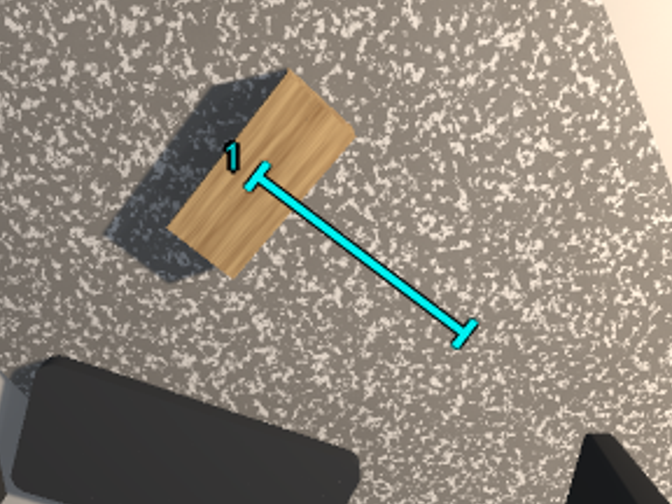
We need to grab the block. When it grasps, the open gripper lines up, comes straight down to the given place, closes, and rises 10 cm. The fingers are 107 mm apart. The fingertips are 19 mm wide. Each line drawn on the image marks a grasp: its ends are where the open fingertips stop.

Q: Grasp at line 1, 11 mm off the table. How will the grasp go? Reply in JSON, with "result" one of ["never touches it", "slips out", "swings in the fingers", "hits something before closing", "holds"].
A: {"result": "hits something before closing"}
